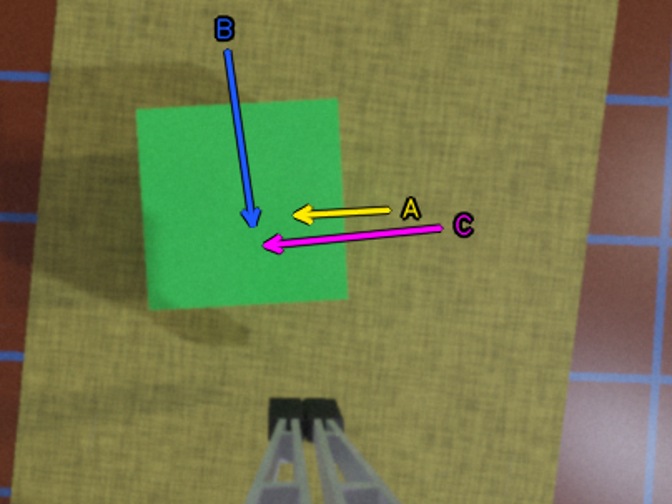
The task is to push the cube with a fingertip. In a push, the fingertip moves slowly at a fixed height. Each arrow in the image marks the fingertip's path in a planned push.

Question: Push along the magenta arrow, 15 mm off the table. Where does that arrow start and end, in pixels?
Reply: From (439, 228) to (266, 245)

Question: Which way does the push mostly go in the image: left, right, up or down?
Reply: left

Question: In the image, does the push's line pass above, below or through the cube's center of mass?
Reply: Below it

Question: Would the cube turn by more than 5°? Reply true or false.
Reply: true
